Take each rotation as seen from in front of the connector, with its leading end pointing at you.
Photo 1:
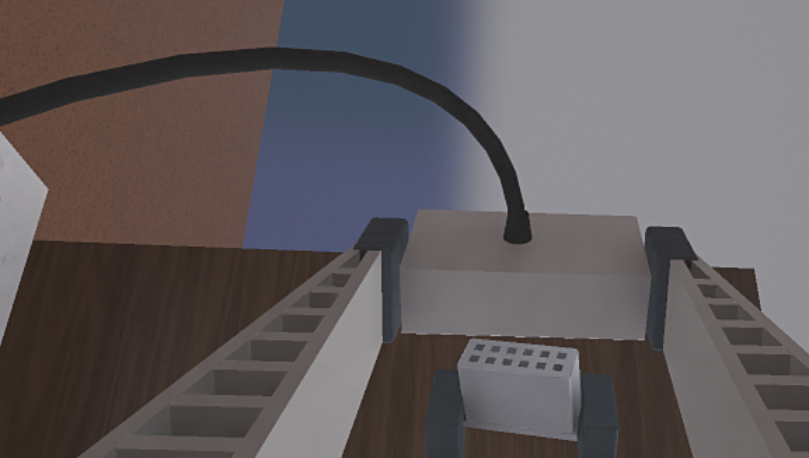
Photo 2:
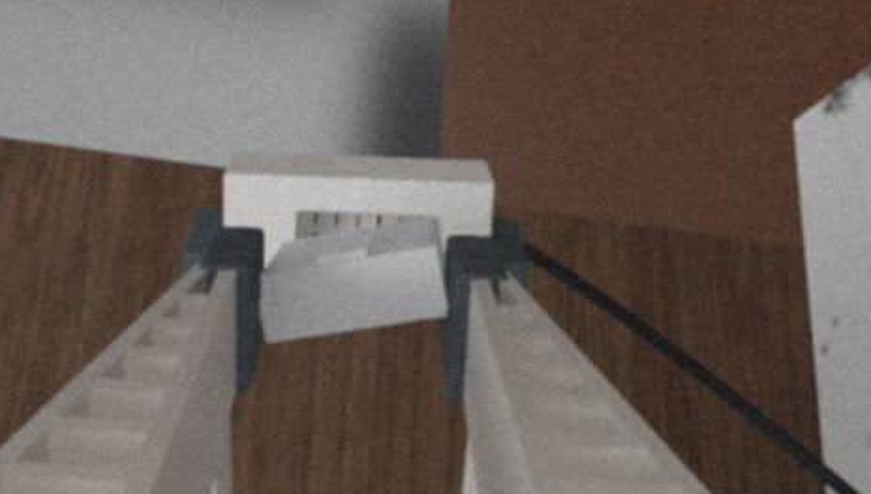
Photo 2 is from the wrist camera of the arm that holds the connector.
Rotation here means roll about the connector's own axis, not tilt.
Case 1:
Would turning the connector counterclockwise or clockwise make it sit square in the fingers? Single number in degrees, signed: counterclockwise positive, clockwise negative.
+14
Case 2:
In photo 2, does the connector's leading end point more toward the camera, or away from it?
Away
